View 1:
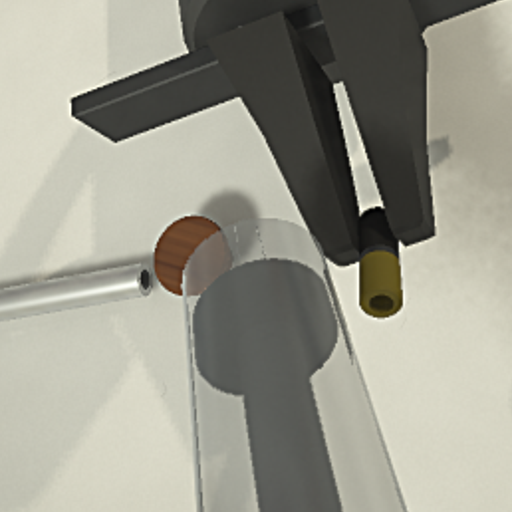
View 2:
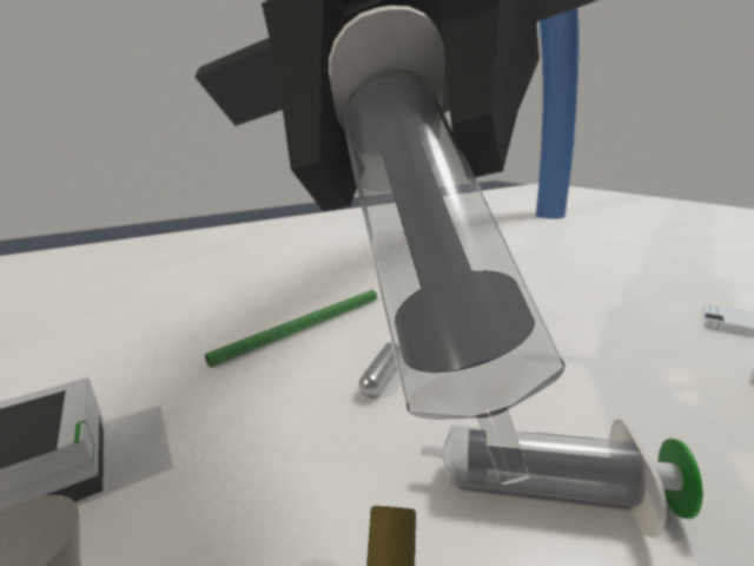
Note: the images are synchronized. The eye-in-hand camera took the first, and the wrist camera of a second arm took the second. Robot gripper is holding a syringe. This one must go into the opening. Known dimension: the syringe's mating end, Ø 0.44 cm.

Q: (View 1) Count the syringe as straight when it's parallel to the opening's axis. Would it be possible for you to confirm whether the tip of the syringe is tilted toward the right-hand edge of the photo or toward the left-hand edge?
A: It is tilted toward the left-hand edge.
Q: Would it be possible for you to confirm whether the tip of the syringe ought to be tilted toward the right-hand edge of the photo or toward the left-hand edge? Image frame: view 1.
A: It ought to be tilted toward the right-hand edge.
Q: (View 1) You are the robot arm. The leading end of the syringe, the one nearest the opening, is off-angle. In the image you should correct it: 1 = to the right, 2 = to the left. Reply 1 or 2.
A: 1
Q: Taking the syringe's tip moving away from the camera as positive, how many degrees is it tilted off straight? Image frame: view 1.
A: 2.1°
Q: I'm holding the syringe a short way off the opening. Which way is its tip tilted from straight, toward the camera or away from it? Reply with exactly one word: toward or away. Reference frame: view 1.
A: away
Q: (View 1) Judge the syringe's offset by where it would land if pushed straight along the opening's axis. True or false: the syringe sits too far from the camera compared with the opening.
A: False
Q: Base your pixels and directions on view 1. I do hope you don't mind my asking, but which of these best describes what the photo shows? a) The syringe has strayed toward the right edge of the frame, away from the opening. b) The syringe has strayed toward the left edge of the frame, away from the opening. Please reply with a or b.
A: b
